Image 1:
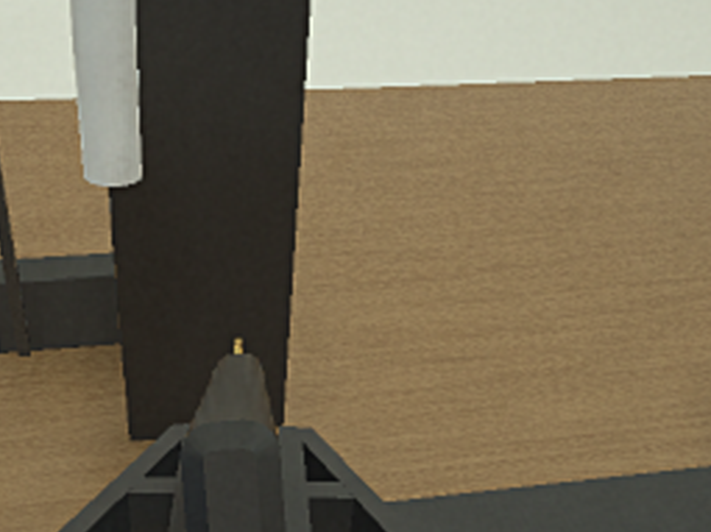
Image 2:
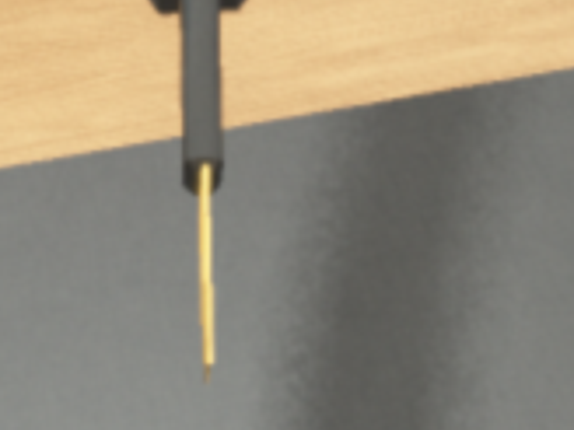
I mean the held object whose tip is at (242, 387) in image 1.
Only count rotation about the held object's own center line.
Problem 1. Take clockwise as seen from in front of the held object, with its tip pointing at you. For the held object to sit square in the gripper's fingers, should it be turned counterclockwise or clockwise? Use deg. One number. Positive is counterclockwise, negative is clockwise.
5.6
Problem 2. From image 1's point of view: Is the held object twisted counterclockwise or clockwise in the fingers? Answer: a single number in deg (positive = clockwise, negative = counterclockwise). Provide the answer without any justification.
-5.6
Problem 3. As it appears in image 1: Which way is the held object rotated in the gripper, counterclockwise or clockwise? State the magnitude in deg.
Counterclockwise, 5.6°
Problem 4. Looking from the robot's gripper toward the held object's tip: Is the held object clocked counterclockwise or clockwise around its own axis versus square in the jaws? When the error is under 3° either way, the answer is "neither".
Counterclockwise
